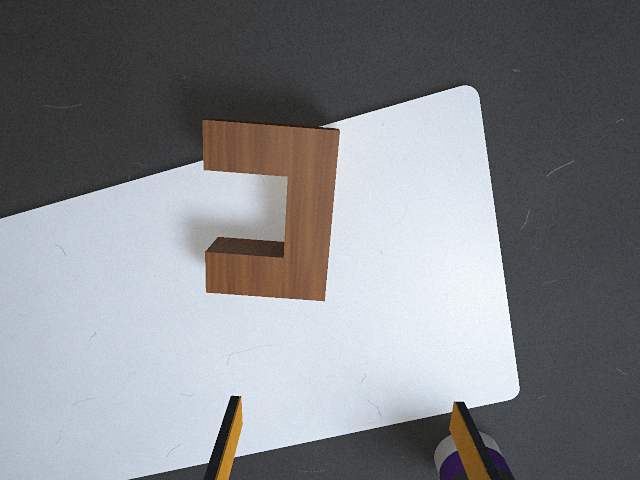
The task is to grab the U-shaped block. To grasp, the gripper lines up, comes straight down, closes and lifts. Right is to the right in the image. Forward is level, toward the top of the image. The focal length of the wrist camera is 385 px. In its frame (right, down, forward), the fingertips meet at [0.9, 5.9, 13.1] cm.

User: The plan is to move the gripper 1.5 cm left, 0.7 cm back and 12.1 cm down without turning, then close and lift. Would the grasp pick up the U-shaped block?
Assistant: No.
